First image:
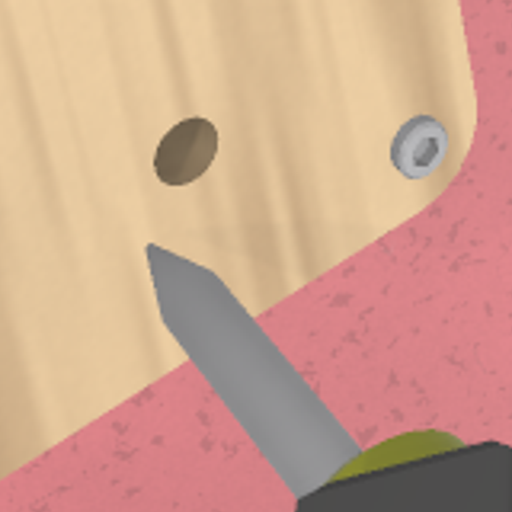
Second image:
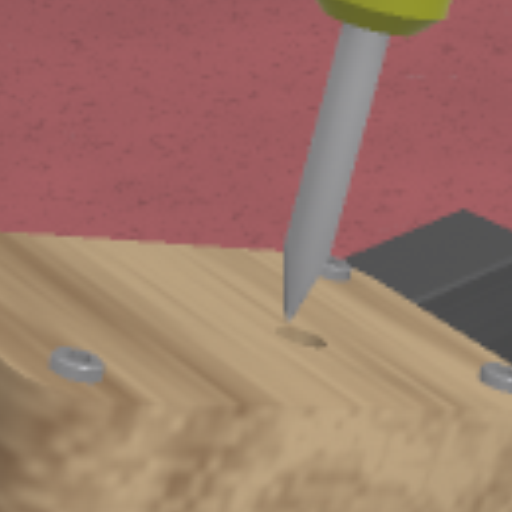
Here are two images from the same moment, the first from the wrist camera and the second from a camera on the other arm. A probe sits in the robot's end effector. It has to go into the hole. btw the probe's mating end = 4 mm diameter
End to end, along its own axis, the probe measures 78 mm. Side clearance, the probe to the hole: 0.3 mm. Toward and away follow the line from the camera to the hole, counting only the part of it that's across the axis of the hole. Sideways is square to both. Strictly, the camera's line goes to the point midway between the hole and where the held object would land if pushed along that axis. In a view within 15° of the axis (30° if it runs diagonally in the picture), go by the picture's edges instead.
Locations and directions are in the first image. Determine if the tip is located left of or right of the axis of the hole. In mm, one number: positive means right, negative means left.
-5.4

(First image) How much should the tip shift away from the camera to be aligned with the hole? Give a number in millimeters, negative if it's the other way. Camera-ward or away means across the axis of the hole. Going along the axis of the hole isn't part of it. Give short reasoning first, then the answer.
The first image: tip at [149, 247], hole at [186, 151]
The second image: tip at [288, 319], hole at [301, 337]
Let g be the gap along the axis, d the offset away from the first image's camera, and s the offset to the right in the first image
s ≈ -5.4 mm
In the first image it looks 2.3 mm out along the axis: 0.65 g + 0.76 d + 0.02 s = 2.3
In the second image it looks 1.1 mm out along the axis: 0.96 g - 0.12 d + 0.26 s = 1.1
Solving: g = 2.7 mm, d = 0.8 mm
So: -0.8
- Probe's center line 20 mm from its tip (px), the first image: [305, 443]
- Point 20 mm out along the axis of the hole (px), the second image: [366, 120]
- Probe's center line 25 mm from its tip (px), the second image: [364, 35]
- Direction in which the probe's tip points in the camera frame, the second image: [-0.25, 0.89, 0.38]
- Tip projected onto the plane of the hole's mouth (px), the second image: [279, 348]
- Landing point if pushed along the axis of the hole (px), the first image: [130, 226]
